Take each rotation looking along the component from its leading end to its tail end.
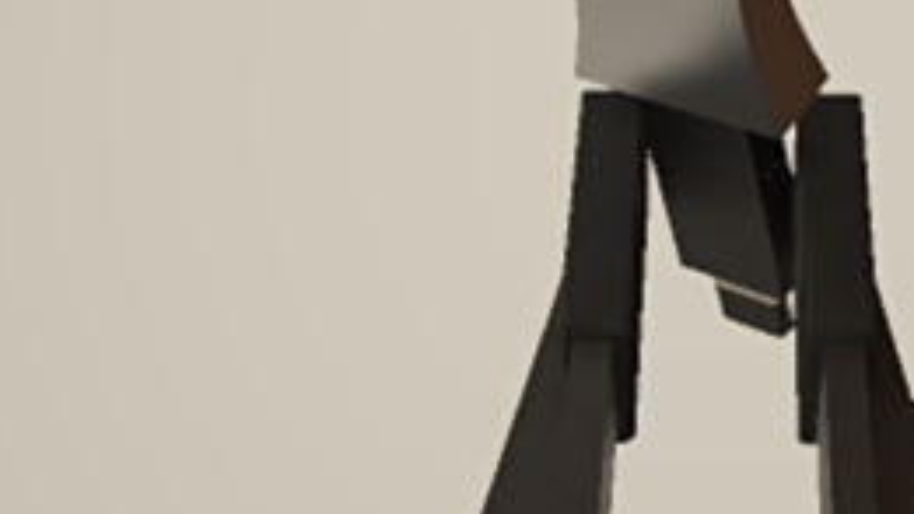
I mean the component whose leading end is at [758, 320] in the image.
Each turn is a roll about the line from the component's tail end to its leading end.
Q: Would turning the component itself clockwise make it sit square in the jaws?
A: Yes
